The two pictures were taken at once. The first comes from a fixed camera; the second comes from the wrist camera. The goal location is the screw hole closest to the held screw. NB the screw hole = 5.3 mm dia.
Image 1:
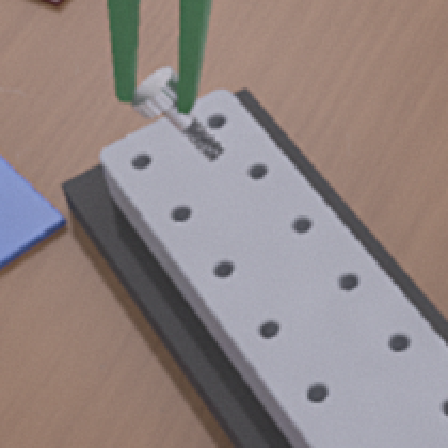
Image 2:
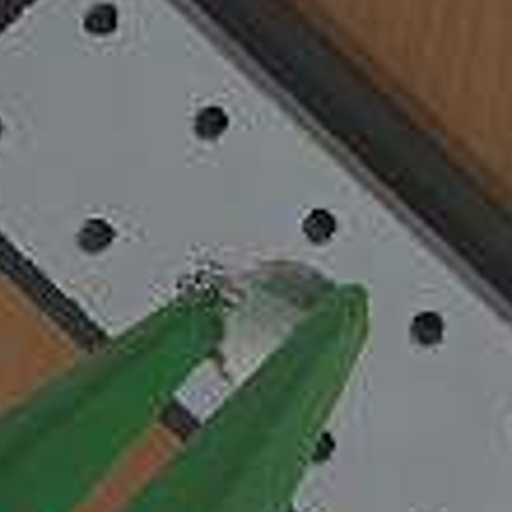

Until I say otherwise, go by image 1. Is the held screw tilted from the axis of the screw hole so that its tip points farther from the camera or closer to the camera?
closer

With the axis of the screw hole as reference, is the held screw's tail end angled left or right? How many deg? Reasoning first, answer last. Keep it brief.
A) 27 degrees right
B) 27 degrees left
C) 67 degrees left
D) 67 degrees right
Tip at [217, 154]
20 mm back along its center line: [158, 94]
If it were straight, that would be at [202, 93]
The difference has a component of 42.9 px left
At about 4.67 px/mm, that's 42.9 / 4.67 = 9.2 mm
Its tail end leans asin(9.2 / 20) = 27° that way, so its tip points right
Answer: B

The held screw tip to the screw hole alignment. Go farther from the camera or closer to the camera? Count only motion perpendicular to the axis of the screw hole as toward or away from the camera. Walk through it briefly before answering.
Image 1: tip at [217, 154], screw hole at [268, 328]
Image 2: tip at [200, 282], screw hole at [318, 225]
Let g be the gap along the axis, d the offset away from image 1's camera, and s the offset to the right in image 1
s ≈ -1.9 mm
In image 1 it looks 40.3 mm out along the axis: 0.61 g + 0.8 d = 40.3
In image 2 it looks -2.7 mm across the axis (down is positive): 0.99 d - 0.16 s = -2.7
Solving: g = 70.0 mm, d = -3.0 mm
Answer: farther

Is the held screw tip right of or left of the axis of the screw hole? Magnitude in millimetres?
1.9 mm left
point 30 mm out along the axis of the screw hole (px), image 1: [250, 254]
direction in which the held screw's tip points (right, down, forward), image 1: [0.57, 0.71, 0.40]
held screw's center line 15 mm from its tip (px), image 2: [255, 314]
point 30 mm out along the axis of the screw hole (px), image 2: [278, 256]
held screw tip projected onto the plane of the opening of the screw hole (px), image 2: [321, 202]
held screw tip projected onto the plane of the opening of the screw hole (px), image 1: [263, 340]
